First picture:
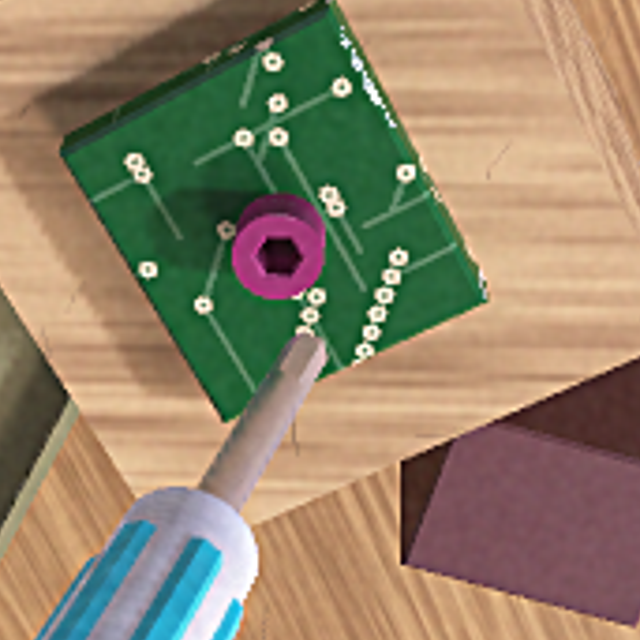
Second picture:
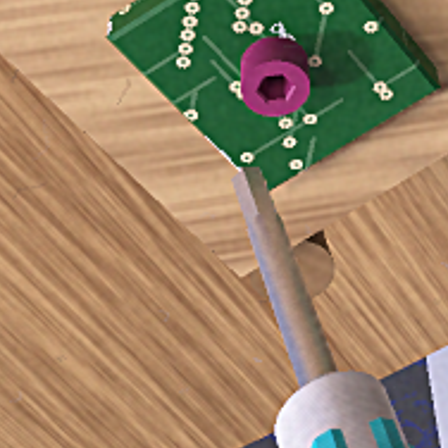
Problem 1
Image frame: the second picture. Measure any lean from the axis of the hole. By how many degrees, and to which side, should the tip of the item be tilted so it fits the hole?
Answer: 12.0° to the right
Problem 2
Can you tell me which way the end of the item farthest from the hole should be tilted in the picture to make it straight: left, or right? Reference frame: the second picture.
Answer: Left
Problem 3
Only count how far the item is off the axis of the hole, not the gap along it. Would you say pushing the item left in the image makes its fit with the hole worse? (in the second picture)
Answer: Yes
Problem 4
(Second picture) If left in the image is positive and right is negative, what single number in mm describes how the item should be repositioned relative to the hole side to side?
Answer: -4.2 mm
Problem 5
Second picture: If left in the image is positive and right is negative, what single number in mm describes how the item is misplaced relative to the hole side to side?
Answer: +4.2 mm
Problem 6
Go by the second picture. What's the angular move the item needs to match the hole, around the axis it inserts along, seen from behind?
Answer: 16.2 degrees counterclockwise
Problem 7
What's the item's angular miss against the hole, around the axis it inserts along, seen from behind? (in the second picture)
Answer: 16.2 degrees clockwise
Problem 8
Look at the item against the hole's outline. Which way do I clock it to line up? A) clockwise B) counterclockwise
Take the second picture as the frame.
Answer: B
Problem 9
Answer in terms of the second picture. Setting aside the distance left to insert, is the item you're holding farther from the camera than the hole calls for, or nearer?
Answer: Nearer
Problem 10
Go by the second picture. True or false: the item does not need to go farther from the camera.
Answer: False
